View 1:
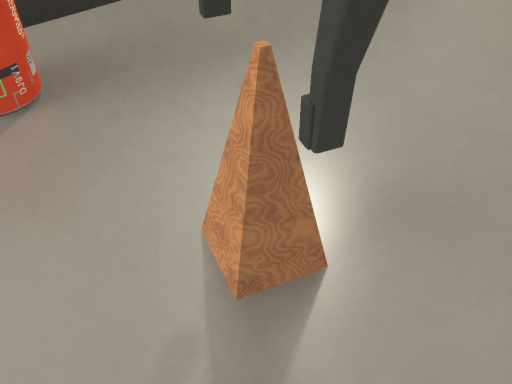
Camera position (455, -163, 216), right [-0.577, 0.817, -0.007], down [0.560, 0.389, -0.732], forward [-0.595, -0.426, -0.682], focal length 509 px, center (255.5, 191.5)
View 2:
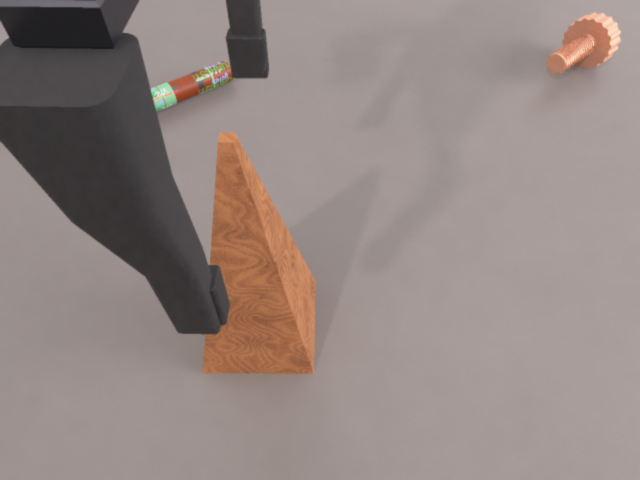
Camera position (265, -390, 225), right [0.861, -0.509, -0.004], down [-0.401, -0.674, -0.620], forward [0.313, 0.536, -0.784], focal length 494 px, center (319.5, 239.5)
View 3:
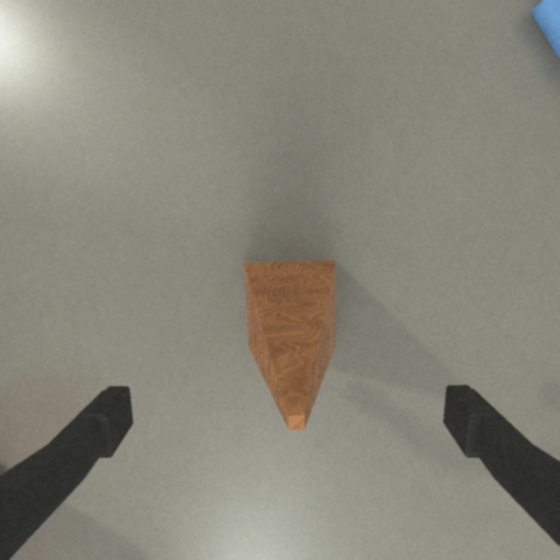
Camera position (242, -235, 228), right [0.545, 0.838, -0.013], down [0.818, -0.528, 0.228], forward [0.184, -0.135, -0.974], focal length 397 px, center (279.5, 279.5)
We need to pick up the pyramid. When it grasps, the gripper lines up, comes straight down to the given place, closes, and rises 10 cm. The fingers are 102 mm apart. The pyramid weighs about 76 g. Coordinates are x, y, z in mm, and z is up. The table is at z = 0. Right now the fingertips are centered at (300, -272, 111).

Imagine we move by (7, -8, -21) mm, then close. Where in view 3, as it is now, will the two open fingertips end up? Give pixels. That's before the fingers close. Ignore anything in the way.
(148, 400) and (413, 399)

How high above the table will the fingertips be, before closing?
90 mm

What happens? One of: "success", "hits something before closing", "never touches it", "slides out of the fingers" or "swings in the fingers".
success
